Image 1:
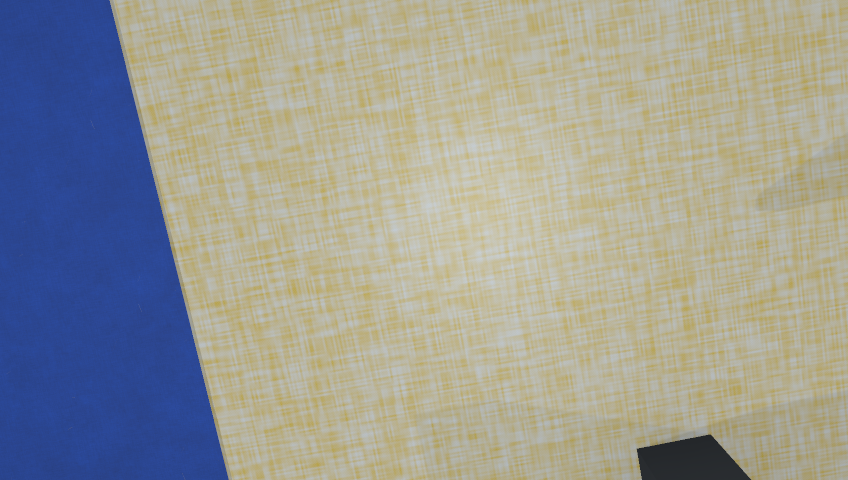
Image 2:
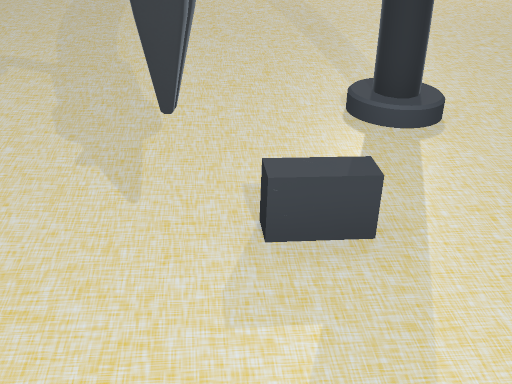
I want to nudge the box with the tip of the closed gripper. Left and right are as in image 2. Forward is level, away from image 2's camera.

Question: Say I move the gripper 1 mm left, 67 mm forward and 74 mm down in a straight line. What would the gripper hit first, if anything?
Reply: Nothing
